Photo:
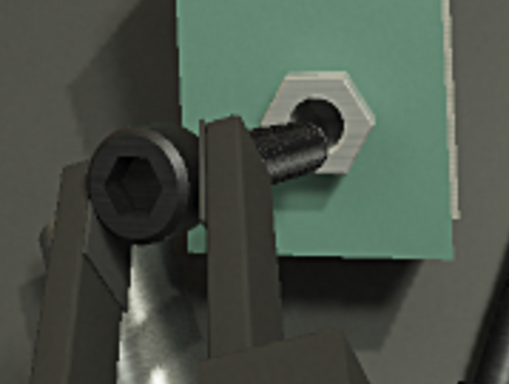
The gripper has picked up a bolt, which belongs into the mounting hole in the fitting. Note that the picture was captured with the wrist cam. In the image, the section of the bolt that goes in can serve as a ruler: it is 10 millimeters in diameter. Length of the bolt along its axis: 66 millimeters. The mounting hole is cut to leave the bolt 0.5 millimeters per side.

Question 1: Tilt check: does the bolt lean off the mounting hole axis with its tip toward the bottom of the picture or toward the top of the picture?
down

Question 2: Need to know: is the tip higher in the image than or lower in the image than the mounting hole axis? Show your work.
Tip at x=304, y=147, mounting hole at x=315, y=125
Gap along the axis ≈ 12.5 mm
Pushed straight in, it lands at x=311, y=135
Its miss has a component of 10.3 px toward the bottom of the picture
Scale that way ≈ 4.98 px/mm
Offset = 10.3 / 4.98 = 2.1 mm
=> lower

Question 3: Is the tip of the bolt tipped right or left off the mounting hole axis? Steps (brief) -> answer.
Tip at x=304, y=147
50 mm back along its center line: x=185, y=174
If it were straight, that would be at x=264, y=213
The difference has a component of 80.8 px left
At about 6.91 px/mm, that's 80.8 / 6.91 = 11.7 mm
Its rear end leans asin(11.7 / 50) = 14° that way, so its tip points right
=> right
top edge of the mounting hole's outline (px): x=316, y=98
